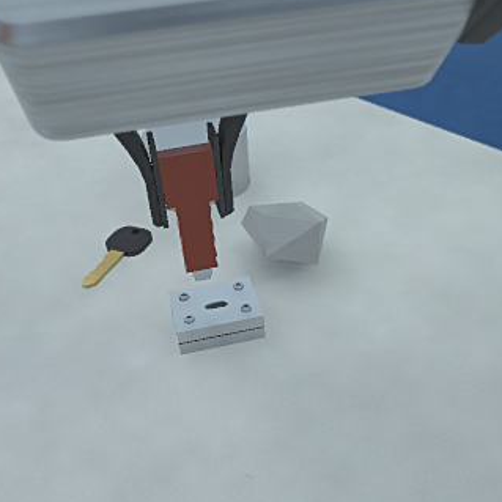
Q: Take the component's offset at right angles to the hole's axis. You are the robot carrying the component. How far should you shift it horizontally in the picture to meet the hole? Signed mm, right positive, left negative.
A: +3.6 mm

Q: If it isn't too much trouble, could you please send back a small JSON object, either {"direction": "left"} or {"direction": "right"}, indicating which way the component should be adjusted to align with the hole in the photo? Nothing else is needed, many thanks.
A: {"direction": "right"}

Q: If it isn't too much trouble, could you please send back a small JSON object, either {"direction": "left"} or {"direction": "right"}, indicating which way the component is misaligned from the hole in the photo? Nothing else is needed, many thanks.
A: {"direction": "left"}

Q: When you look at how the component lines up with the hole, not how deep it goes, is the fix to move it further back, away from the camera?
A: No

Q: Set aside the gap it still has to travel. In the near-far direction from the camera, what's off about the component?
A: It's too far from the camera.
